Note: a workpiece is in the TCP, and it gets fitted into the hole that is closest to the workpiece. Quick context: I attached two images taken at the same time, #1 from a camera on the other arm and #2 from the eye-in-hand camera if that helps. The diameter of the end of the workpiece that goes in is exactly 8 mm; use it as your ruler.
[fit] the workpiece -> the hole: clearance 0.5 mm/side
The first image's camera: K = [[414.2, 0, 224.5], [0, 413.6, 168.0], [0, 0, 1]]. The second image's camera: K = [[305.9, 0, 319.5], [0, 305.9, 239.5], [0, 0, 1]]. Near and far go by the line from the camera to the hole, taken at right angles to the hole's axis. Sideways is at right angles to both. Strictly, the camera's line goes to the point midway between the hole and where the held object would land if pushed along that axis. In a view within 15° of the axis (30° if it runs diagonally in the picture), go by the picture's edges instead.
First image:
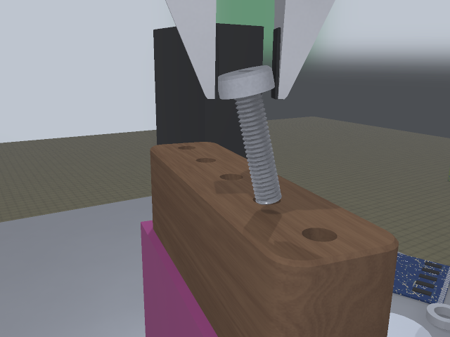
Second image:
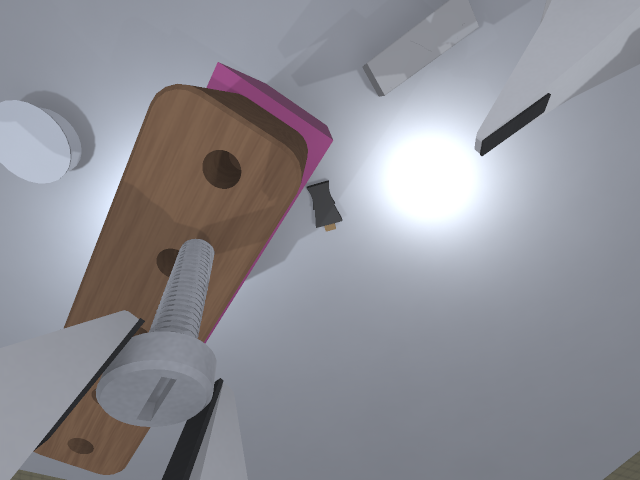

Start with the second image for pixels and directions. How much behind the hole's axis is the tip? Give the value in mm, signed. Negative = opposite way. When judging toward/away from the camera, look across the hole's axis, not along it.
-10
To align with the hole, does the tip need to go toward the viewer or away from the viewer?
away
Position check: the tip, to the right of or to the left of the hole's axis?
right
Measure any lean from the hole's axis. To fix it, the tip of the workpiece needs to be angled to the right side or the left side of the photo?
It needs to be angled to the right side.
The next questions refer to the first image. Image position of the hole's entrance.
x=266, y=200
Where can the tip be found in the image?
x=268, y=199
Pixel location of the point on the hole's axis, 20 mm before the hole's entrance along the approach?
x=269, y=138
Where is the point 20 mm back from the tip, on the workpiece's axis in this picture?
x=255, y=134
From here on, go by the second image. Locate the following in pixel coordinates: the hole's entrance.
x=173, y=263
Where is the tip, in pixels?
x=197, y=251
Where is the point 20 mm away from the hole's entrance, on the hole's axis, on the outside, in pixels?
x=130, y=310
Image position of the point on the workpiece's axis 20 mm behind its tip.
x=181, y=310
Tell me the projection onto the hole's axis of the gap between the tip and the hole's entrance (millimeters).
4
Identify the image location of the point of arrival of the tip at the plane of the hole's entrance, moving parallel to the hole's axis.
x=202, y=245
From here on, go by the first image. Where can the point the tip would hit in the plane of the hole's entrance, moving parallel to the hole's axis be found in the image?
x=268, y=210
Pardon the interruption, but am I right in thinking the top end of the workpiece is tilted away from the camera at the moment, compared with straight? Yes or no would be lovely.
No
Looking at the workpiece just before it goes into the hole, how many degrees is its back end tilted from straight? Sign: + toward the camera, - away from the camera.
+5°
